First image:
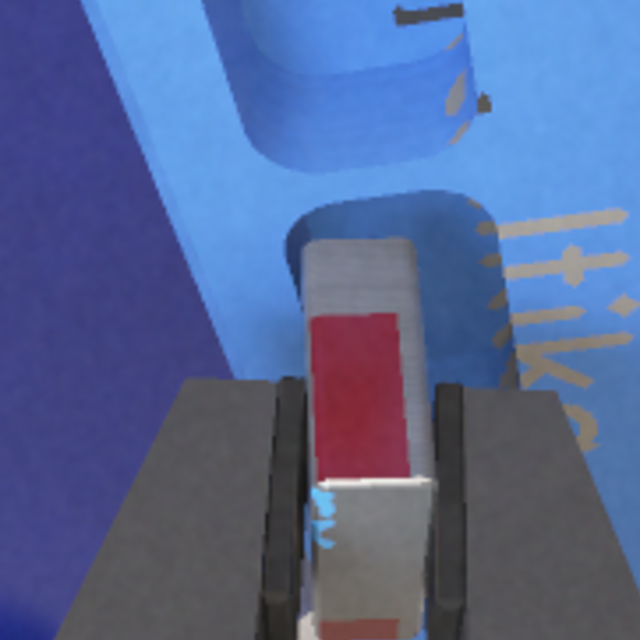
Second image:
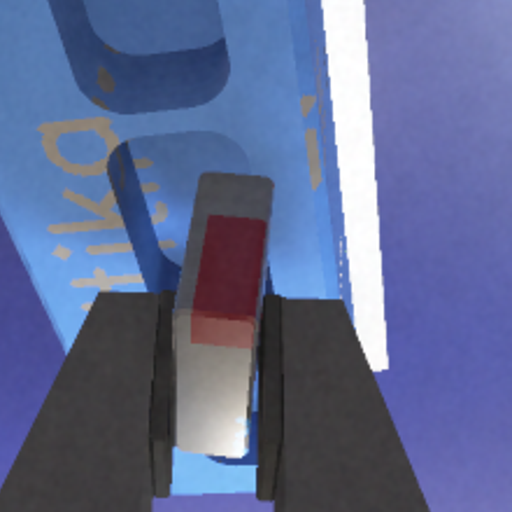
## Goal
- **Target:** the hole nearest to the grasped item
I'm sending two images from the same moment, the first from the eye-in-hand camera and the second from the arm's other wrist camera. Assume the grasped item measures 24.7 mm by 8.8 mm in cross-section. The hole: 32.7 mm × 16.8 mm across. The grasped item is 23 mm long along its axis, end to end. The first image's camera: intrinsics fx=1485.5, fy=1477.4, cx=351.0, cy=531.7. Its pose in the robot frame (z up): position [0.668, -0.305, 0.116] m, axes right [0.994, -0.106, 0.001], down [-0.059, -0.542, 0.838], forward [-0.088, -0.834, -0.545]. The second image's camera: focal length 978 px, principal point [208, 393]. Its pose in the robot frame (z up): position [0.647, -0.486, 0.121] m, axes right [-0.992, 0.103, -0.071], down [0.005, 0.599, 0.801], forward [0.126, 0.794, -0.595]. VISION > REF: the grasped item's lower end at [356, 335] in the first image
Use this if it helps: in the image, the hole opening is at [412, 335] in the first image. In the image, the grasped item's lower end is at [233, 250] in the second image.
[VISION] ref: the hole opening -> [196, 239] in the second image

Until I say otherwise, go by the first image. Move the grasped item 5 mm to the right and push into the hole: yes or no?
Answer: No. Swing the grasped item's back end 2.5° to the left and 2.3° toward the viewer, pivoting on its leading end. Roll it 11.5° anticlockwise, as seen from its back end. Then make that move, and slide it straight in.
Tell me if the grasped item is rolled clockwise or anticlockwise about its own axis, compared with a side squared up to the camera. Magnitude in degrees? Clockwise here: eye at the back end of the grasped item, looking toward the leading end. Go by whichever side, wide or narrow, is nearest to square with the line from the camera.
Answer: 3.1° clockwise
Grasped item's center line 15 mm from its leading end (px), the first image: [366, 485]
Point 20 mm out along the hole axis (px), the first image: [418, 532]
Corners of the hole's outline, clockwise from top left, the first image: [270, 211], [490, 180], [529, 437], [350, 457]
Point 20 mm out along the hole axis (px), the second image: [182, 364]
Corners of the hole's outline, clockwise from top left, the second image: [95, 141], [242, 125], [279, 320], [160, 328]
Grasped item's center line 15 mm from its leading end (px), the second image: [220, 339]
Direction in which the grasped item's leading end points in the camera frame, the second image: [0.12, -0.77, 0.62]
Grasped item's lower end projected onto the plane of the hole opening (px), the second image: [233, 246]
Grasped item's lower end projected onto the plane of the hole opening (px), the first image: [356, 328]
